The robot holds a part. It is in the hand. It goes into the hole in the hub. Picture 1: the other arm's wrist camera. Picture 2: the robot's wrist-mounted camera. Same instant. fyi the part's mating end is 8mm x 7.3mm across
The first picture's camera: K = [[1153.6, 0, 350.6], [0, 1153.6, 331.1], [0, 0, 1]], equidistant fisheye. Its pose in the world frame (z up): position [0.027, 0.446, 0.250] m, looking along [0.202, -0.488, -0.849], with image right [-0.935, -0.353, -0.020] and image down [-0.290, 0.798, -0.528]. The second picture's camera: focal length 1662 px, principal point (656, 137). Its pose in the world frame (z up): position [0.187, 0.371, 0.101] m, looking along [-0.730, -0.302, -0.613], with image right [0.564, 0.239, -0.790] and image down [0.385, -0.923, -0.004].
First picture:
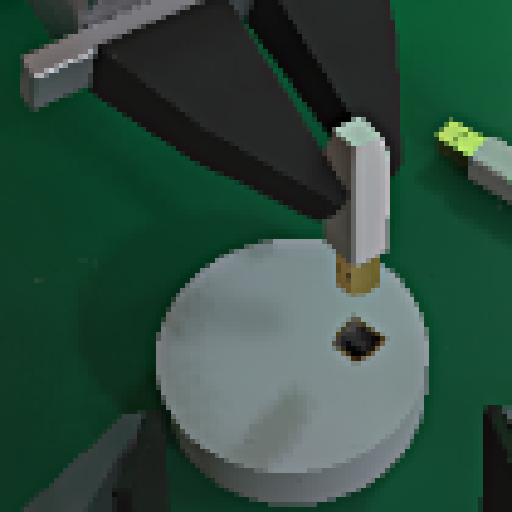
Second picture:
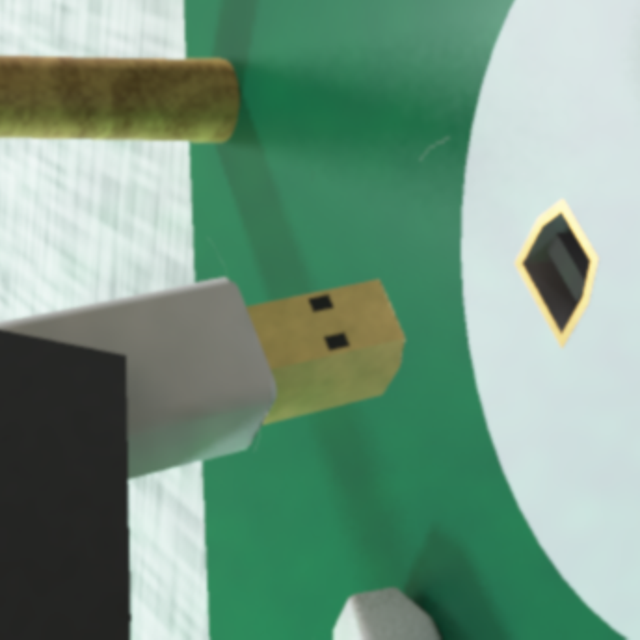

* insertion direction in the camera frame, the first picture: [0.02, 0.53, 0.85]
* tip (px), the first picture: (356, 282)
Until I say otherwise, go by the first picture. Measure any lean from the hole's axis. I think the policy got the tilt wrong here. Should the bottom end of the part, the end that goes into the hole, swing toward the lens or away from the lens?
away
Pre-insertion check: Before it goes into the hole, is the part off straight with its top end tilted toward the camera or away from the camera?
Its top end is tilted 8.1° away from the camera.
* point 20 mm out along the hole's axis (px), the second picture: (354, 278)
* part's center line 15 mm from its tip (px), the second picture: (204, 370)
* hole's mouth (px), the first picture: (357, 340)
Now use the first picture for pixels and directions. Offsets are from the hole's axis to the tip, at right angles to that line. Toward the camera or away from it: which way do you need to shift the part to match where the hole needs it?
Toward
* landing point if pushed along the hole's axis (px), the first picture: (357, 324)
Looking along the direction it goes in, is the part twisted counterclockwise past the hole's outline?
No.
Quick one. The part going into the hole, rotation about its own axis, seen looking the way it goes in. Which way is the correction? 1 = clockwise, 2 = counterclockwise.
2
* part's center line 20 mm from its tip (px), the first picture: (356, 219)
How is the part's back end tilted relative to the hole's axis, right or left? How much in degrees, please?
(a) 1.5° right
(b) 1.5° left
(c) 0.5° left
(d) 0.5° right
a
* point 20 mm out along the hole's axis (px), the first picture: (356, 293)
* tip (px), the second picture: (380, 330)
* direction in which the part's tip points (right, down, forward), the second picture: [0.80, -0.14, 0.58]
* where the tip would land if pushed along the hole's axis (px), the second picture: (558, 317)
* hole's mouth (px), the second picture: (559, 267)
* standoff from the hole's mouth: 18 mm
